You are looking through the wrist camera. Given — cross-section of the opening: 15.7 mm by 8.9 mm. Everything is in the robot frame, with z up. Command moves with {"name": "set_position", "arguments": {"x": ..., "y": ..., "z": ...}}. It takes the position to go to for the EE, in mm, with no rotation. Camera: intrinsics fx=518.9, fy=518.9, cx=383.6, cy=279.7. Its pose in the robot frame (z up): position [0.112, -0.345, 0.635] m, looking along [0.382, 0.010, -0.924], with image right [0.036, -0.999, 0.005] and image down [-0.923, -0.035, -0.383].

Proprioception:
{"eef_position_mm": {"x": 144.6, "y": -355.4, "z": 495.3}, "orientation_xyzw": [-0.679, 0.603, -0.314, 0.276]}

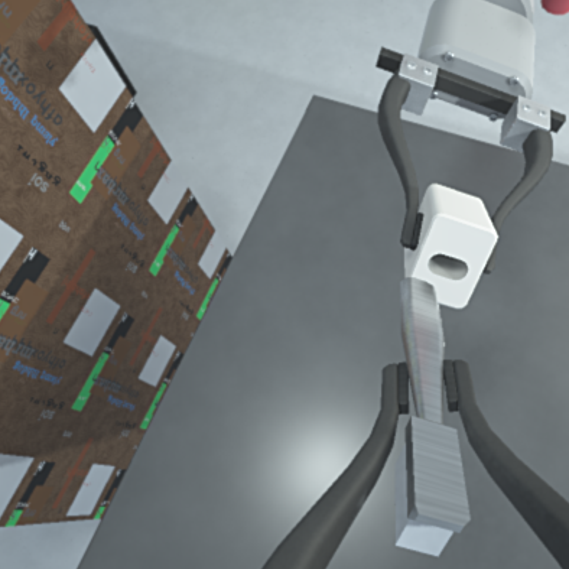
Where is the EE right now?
{"x": 144.6, "y": -355.4, "z": 495.3}
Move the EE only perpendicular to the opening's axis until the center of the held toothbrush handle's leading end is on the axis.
{"name": "set_position", "arguments": {"x": 145.5, "y": -367.0, "z": 496.4}}
